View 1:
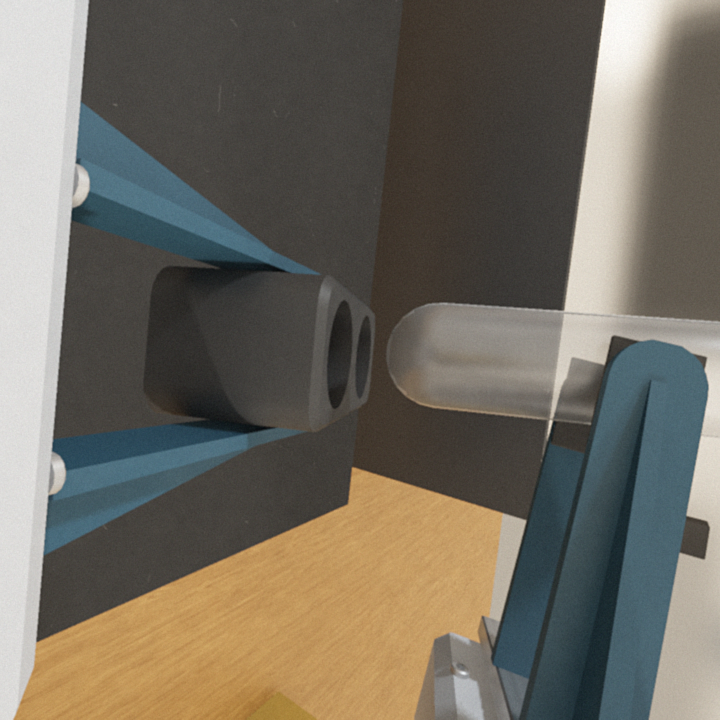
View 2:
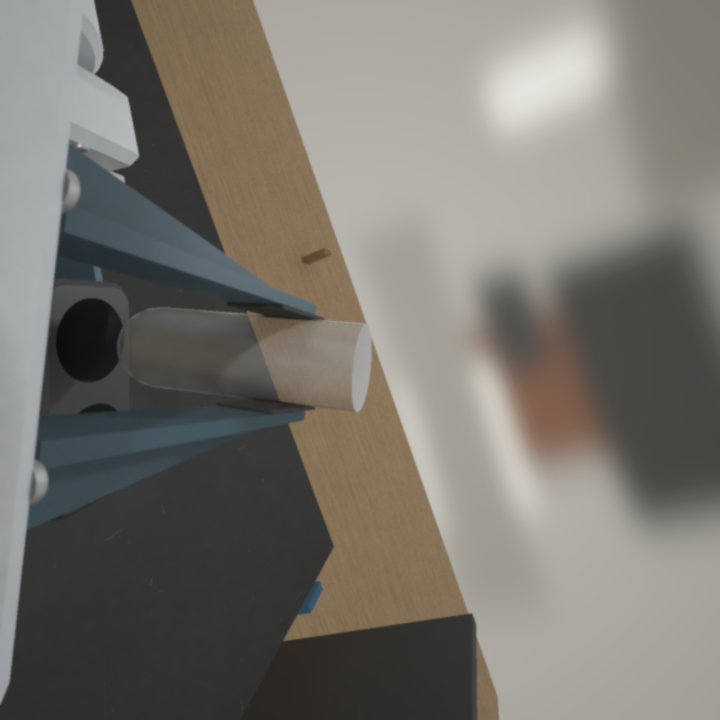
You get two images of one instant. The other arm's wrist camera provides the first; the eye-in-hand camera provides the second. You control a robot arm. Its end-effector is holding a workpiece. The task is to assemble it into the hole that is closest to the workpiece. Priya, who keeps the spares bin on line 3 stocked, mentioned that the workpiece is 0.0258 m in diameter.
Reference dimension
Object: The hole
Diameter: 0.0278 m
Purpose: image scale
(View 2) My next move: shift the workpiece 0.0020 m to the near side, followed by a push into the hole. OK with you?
Yes. It's already straight, so go ahead.
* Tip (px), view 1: (387, 351)
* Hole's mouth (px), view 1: (341, 354)
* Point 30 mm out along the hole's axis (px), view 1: (461, 365)
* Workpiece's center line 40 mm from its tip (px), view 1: (555, 365)
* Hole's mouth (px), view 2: (93, 340)
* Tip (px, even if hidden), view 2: (128, 344)
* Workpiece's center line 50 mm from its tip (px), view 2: (272, 358)
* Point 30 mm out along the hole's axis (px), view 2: (174, 348)
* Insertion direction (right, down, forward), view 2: [-0.97, -0.10, 0.20]
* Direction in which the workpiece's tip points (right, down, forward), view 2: [-0.97, -0.10, 0.20]
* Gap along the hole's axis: 0.0118 m
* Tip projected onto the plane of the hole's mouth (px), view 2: (98, 341)
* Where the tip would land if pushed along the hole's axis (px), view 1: (342, 347)
